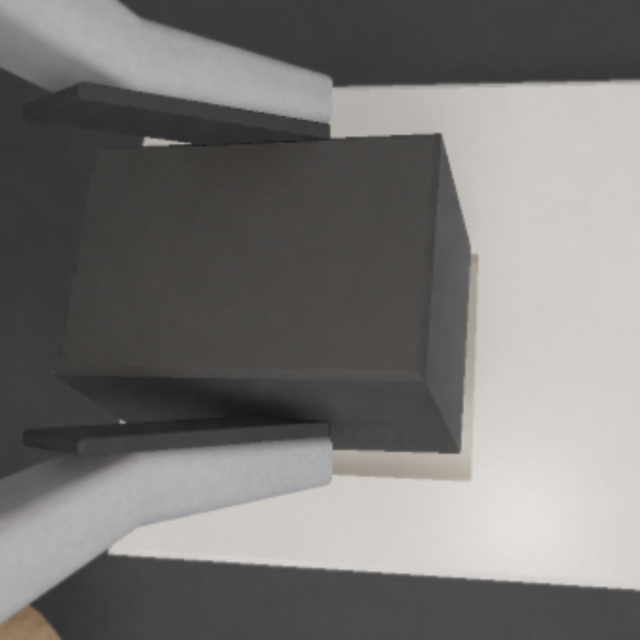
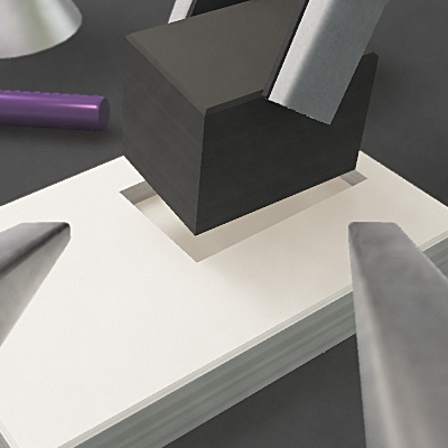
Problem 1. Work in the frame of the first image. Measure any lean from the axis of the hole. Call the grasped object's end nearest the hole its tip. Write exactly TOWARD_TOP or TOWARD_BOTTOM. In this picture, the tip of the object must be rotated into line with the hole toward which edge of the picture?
TOWARD_TOP
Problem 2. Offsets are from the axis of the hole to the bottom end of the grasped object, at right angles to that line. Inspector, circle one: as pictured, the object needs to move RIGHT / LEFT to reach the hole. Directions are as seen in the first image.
Left
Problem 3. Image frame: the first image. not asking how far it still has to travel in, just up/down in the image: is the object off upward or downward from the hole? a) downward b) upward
b
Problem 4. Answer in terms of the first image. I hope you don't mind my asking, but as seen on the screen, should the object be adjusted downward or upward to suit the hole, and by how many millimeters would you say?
Downward, 0.8 mm
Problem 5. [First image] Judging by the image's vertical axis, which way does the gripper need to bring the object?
Down
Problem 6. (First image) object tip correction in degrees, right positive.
-3
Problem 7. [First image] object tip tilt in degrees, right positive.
3
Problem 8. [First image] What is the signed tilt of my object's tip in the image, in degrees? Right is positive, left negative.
3°
